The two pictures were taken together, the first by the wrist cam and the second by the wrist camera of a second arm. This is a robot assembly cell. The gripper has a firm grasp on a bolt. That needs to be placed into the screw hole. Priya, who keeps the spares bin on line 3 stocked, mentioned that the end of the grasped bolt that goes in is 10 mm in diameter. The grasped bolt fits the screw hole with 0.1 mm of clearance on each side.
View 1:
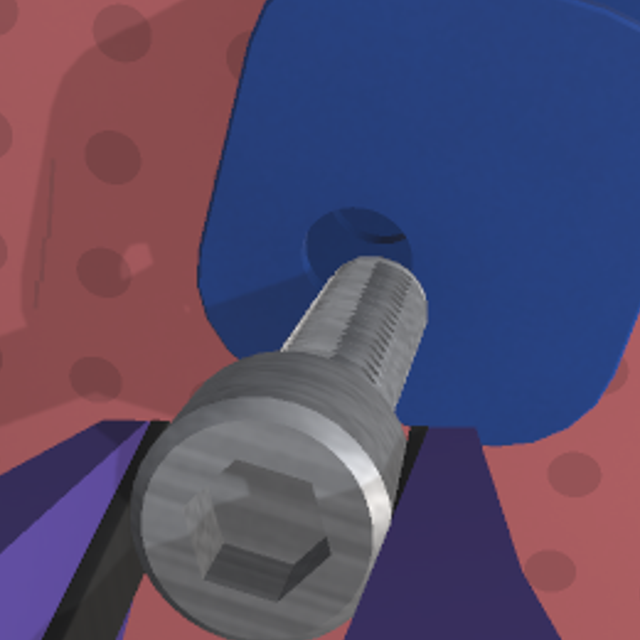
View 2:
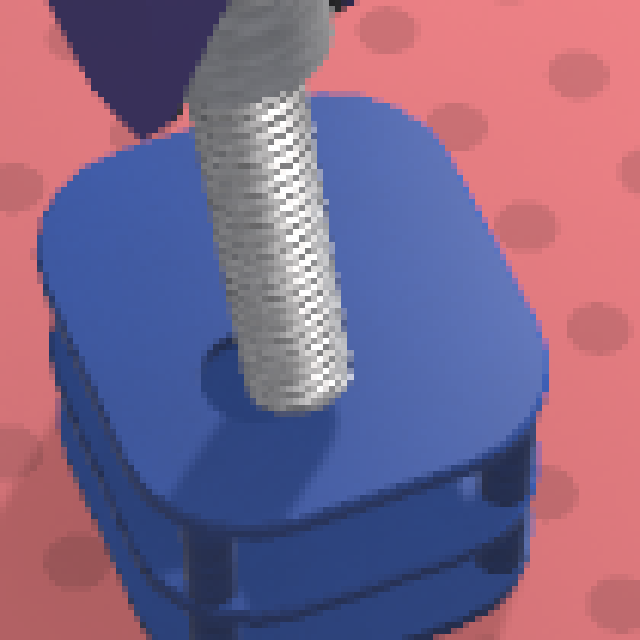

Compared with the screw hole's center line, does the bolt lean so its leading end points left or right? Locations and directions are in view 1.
Right
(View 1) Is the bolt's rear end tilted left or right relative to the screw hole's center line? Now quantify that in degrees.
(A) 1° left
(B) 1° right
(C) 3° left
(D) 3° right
C
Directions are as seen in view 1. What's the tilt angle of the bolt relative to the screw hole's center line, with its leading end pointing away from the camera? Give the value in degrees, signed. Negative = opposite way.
11
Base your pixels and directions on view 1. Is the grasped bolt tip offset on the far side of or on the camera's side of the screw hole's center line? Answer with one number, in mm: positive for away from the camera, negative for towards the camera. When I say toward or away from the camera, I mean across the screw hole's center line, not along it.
3.0
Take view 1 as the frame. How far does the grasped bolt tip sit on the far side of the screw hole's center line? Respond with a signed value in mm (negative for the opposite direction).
3.0
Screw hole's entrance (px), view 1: (357, 258)
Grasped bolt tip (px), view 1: (375, 307)
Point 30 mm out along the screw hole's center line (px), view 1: (288, 442)
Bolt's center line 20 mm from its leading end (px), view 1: (336, 380)
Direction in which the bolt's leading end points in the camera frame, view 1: [0.08, -0.19, 0.98]
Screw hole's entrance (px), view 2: (255, 375)
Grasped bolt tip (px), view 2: (298, 377)
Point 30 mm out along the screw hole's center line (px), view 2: (247, 151)
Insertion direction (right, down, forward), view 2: [0.00, 0.39, 0.92]
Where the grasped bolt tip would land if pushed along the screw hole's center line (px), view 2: (298, 392)
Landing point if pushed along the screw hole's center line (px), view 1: (378, 296)
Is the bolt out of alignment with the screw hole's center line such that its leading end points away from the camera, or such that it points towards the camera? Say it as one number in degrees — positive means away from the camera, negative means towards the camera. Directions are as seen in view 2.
-10
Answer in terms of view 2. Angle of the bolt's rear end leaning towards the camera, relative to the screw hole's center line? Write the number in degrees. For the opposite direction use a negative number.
-10
